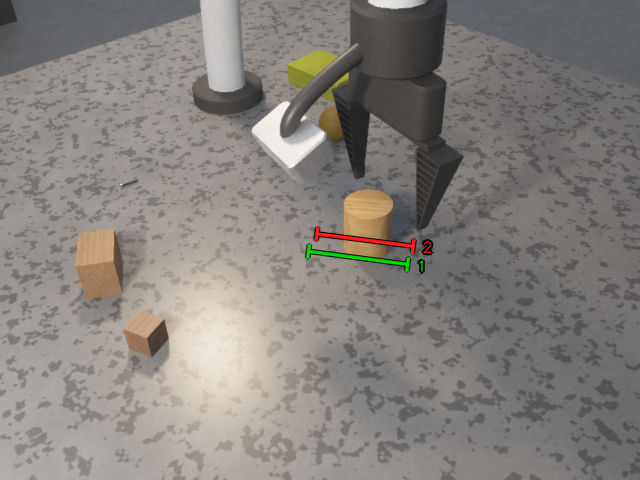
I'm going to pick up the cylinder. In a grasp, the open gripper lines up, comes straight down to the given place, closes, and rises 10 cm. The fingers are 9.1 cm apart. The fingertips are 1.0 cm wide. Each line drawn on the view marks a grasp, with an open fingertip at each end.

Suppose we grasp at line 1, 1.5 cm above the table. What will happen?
The fingers miss it, and close on air.
